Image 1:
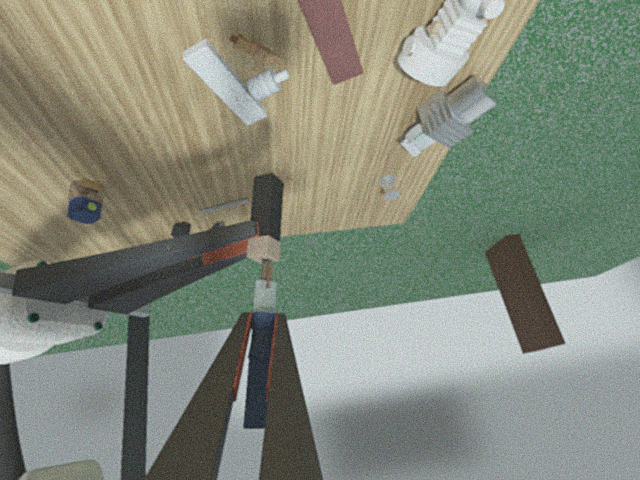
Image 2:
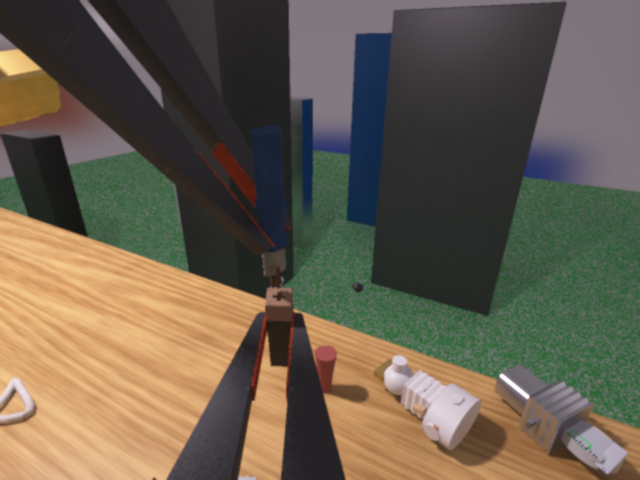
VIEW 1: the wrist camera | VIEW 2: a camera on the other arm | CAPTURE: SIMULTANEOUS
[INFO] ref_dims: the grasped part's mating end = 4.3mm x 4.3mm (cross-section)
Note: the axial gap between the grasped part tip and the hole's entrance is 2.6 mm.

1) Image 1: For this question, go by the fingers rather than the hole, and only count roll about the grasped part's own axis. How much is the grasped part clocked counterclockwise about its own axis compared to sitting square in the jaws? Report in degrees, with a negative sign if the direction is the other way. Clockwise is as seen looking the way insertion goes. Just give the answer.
-24

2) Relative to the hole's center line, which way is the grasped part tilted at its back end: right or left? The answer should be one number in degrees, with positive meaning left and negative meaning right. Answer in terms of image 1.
0

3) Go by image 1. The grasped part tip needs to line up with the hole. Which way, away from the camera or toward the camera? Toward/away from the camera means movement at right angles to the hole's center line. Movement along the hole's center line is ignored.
Away

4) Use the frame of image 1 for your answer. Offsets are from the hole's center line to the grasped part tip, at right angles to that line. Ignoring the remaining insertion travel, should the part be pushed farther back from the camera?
Yes.
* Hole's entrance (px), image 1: [263, 259]
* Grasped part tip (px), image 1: [267, 264]
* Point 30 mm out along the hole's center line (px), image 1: [257, 332]
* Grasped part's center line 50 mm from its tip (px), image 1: [258, 395]
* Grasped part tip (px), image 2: [276, 285]
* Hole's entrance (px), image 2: [279, 296]
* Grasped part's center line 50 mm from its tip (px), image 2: [268, 164]
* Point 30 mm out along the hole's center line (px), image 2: [275, 231]
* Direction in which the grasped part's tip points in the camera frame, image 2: [-0.02, 0.80, 0.60]
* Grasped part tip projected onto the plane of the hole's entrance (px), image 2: [276, 290]
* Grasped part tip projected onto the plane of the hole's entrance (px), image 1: [268, 257]
